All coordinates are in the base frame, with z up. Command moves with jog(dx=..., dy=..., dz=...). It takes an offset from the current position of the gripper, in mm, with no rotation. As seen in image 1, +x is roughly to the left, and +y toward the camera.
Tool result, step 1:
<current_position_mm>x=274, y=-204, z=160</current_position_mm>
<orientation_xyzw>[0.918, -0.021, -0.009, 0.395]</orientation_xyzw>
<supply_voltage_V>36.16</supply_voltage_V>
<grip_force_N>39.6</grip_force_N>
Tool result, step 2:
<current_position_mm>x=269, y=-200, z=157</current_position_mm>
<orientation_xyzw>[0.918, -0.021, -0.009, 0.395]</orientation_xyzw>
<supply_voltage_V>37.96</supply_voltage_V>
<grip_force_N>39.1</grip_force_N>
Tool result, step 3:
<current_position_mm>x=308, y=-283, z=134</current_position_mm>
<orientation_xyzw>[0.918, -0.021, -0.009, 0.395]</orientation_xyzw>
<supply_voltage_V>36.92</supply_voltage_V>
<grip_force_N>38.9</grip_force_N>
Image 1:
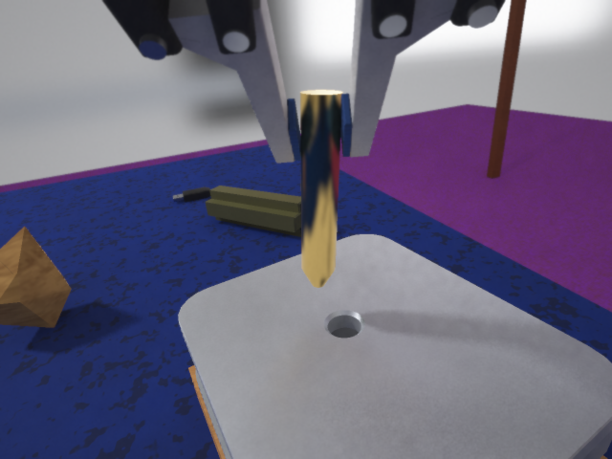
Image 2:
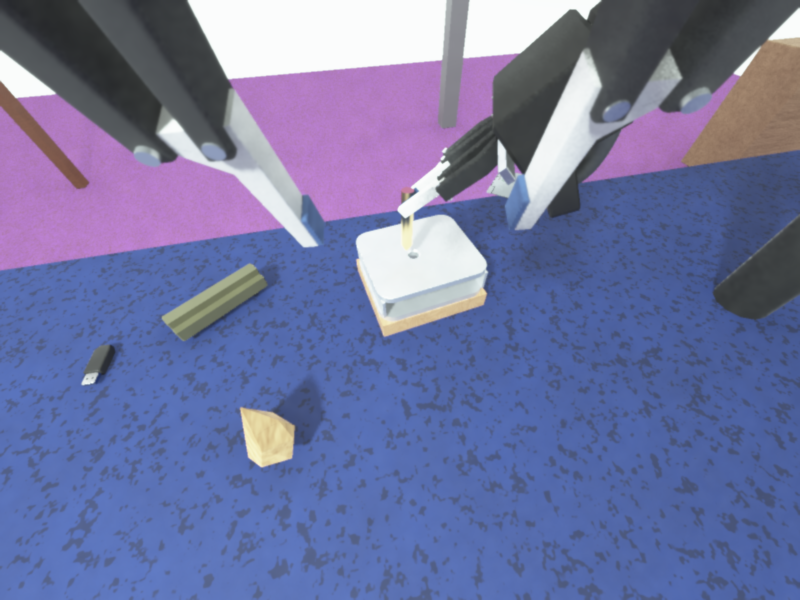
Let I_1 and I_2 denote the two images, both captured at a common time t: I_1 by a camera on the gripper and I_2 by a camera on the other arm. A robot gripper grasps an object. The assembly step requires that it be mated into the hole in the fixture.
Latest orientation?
[0.918, -0.021, -0.009, 0.395]

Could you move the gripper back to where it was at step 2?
jog(dx=-39, dy=83, dz=23)

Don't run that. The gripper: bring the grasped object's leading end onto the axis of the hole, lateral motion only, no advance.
jog(dx=-8, dy=7, dz=0)
